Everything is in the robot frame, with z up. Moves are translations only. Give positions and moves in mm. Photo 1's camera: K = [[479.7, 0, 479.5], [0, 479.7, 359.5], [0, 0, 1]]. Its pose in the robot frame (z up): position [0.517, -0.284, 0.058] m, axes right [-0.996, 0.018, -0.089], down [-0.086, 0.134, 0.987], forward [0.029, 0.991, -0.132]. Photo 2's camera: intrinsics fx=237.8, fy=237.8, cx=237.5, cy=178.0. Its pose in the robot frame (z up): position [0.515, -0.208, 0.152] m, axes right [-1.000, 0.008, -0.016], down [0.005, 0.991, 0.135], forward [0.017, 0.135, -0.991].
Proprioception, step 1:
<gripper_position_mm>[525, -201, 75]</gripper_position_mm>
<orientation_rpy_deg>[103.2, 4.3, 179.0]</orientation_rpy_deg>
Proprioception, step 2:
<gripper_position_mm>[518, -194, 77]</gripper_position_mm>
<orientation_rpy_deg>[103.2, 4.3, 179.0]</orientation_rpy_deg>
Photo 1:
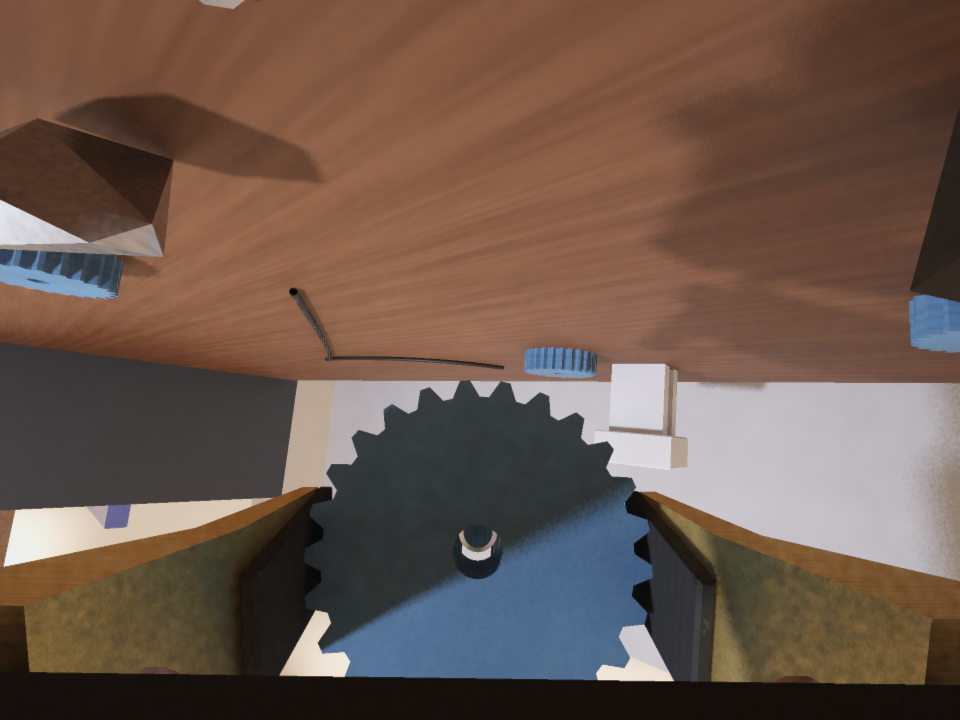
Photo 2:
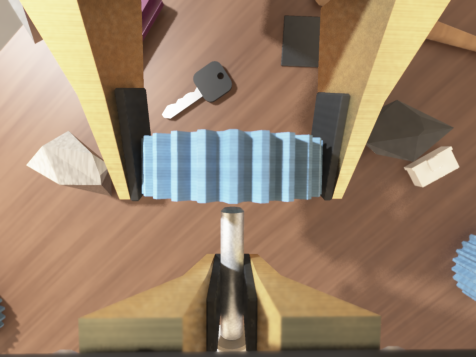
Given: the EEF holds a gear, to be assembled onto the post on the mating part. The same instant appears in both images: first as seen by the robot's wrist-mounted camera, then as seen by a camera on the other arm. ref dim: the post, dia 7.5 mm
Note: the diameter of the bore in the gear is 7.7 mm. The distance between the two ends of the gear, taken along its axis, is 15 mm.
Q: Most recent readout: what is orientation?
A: [103.2, 4.3, 179.0]

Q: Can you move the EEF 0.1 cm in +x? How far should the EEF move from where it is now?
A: [1, 0, 0]
